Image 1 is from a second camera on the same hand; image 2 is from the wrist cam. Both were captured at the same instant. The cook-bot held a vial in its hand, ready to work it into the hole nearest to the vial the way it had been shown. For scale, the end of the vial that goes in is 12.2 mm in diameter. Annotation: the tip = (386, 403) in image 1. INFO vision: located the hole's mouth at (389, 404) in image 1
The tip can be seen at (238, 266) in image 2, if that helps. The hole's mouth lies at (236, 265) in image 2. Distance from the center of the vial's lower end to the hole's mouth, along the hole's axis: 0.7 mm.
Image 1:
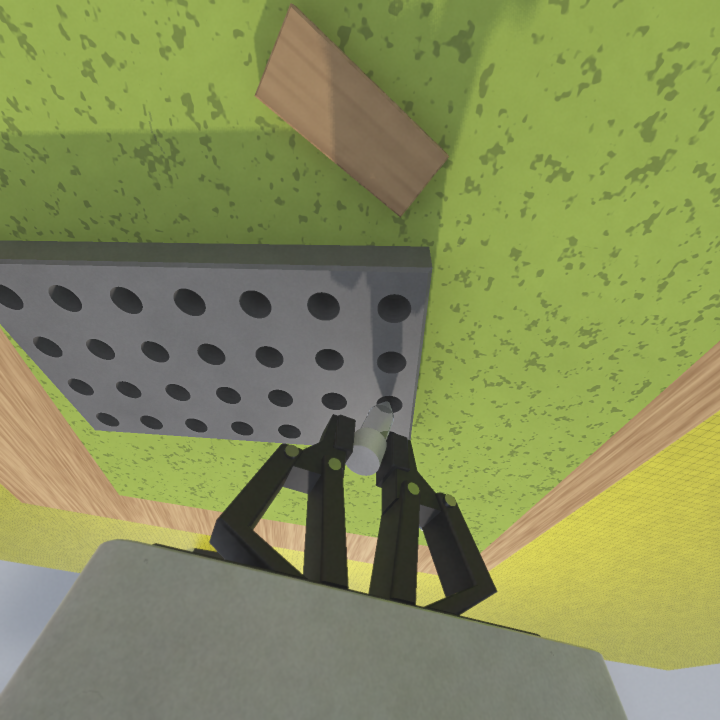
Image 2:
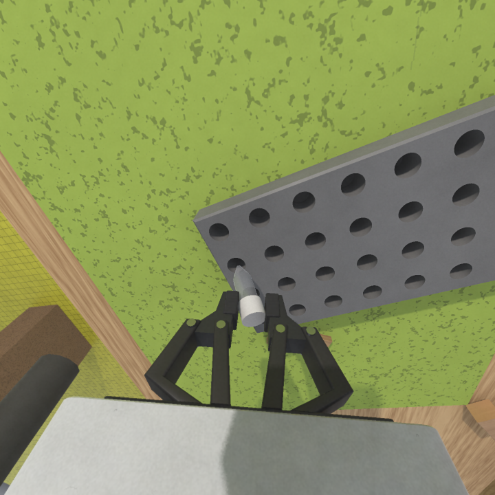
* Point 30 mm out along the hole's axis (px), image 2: (231, 294)
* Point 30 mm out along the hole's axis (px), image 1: (387, 456)
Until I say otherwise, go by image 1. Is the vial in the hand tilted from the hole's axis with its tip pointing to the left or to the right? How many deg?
12° right
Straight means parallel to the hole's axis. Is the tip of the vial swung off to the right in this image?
Yes.
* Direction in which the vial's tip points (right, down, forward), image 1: [0.30, -0.40, 0.86]
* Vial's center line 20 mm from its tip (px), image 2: (245, 288)
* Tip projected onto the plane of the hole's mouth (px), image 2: (238, 266)
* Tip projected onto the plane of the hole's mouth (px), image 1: (386, 402)
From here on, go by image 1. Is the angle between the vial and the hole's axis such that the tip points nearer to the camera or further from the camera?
Further
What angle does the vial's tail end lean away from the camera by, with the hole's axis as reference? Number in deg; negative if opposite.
-16
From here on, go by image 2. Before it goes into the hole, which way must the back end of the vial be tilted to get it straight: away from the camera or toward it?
The back end must be tilted 8° toward the camera.
